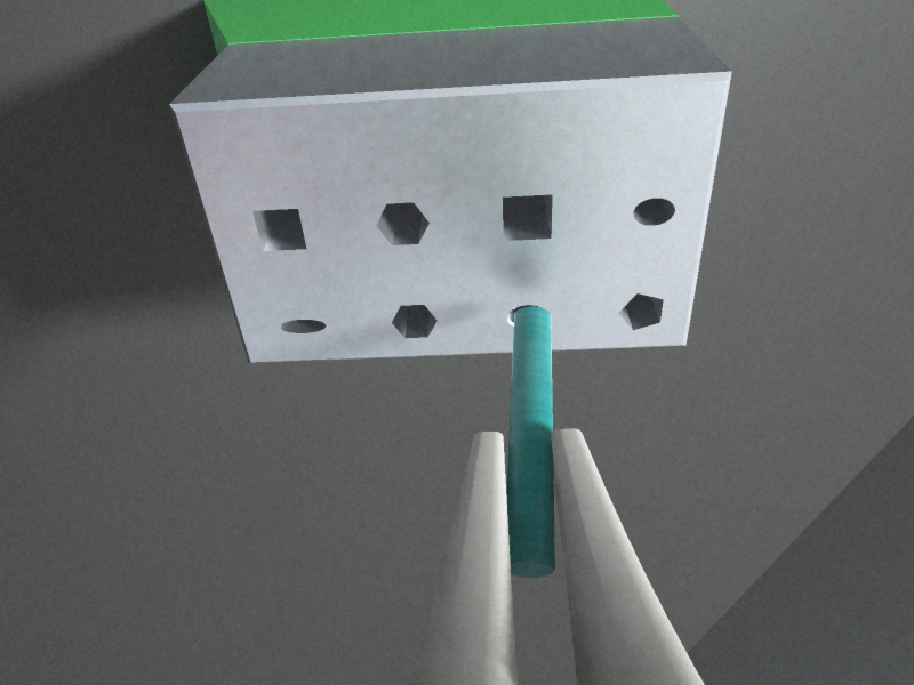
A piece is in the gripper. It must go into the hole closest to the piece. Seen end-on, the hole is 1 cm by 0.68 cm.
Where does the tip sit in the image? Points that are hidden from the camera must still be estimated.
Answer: x=532, y=315
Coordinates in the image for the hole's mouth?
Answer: x=527, y=316
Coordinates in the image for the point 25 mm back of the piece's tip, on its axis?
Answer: x=531, y=387
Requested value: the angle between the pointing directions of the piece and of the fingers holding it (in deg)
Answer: 6.8
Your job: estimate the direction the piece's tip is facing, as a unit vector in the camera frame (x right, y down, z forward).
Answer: [0.09, -0.67, 0.74]
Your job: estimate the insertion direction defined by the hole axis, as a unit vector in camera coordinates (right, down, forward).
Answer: [0.01, -0.60, 0.80]
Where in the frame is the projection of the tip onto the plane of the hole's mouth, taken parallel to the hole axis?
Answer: x=529, y=293
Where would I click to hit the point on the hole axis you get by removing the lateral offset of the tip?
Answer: x=530, y=339
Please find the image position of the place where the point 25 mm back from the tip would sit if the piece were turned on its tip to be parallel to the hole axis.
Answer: x=540, y=380
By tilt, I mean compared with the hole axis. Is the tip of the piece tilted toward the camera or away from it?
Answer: toward
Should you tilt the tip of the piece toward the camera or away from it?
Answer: away
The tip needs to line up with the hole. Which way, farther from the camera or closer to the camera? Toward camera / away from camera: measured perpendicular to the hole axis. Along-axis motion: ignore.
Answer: Farther
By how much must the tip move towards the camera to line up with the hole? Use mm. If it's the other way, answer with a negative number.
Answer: -7.3
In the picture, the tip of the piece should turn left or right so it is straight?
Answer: left
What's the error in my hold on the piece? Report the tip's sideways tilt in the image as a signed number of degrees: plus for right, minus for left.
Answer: 5.0°
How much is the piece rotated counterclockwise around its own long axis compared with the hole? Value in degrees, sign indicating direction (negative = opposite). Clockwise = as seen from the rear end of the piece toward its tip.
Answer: 0.0
